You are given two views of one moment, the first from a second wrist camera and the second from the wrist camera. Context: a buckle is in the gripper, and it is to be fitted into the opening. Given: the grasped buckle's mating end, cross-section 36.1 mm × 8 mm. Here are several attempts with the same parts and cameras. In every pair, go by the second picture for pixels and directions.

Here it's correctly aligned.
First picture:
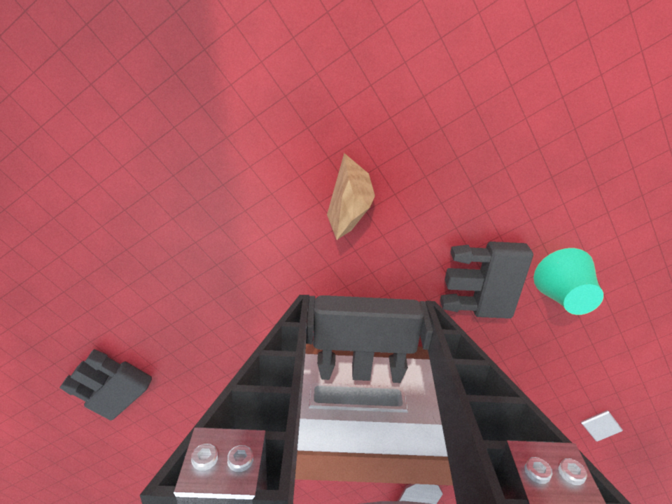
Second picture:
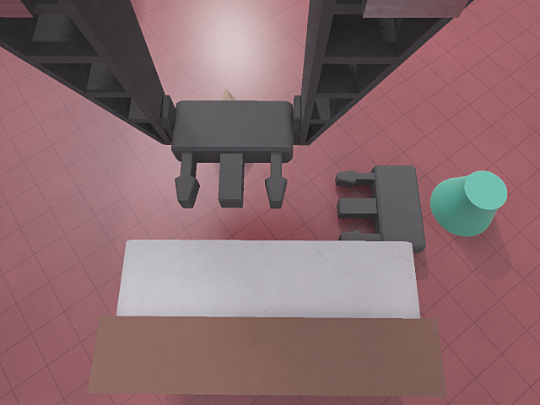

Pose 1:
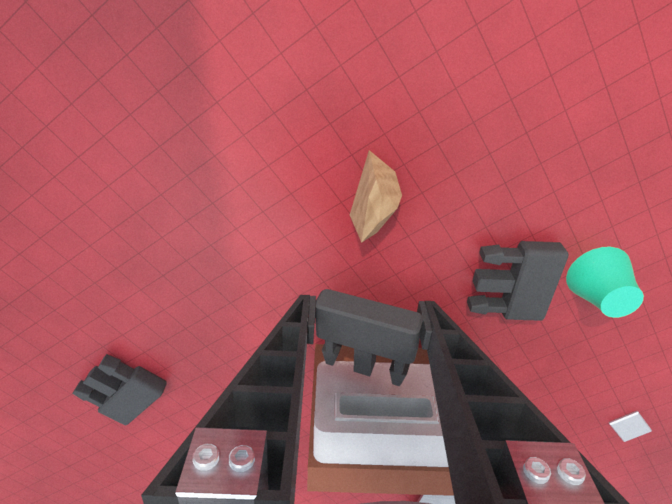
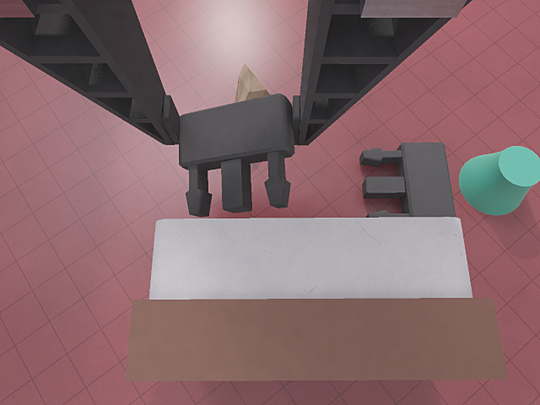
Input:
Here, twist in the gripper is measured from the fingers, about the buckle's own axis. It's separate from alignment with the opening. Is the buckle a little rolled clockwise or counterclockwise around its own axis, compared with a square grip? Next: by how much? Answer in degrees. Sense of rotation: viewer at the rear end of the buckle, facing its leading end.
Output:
Clockwise, 19.7 deg

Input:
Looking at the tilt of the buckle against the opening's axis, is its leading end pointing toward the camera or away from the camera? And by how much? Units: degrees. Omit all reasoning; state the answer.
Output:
Away, 6.5 deg
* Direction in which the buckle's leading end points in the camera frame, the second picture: [0.05, 0.98, -0.19]
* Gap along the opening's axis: 7.9 mm
